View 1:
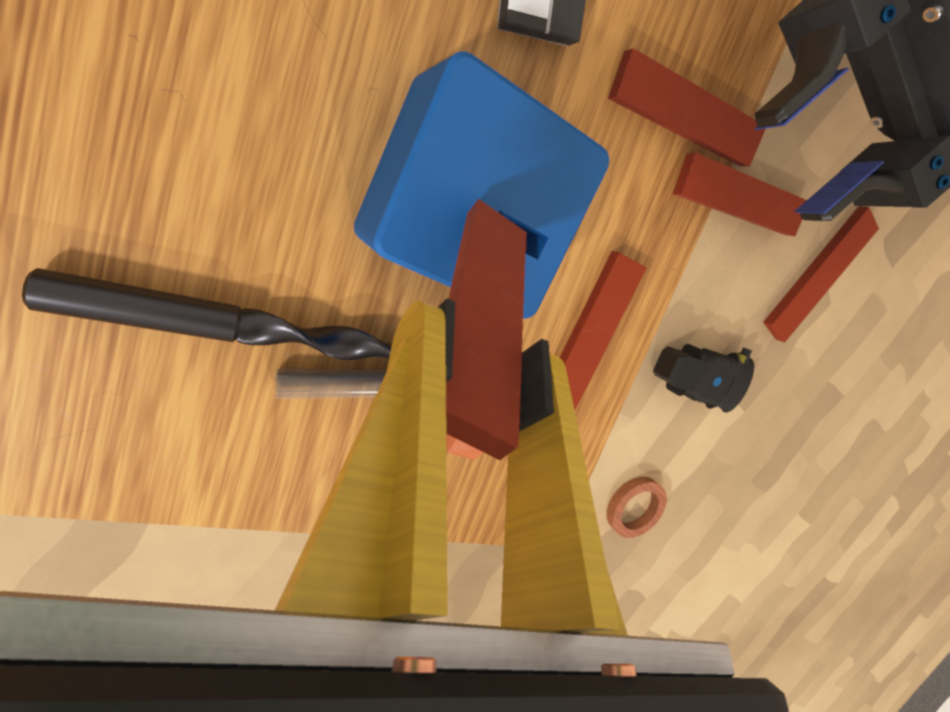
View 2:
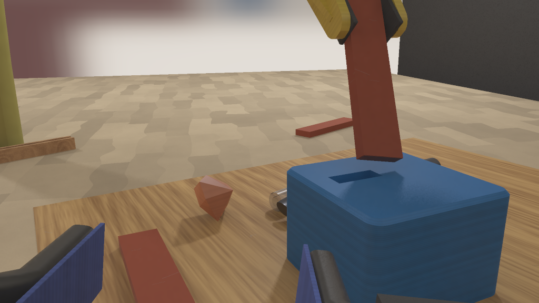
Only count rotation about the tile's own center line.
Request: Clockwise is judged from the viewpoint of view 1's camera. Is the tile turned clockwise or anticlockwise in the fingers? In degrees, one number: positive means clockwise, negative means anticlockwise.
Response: 1
